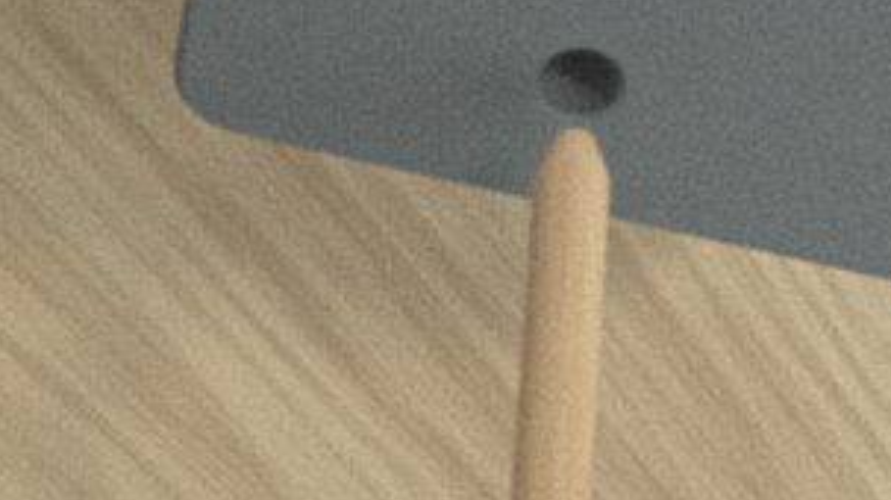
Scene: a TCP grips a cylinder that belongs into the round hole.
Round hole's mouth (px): (579, 85)
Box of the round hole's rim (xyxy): [537, 51, 622, 118]
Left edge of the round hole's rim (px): (536, 84)
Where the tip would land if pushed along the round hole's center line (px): (575, 82)
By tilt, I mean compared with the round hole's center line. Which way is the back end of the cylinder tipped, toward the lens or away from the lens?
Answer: Away from the lens
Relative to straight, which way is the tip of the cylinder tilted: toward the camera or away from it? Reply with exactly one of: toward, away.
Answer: toward
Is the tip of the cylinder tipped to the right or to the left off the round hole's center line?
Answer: Right
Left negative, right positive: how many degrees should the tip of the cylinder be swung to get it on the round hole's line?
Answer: -1.7°
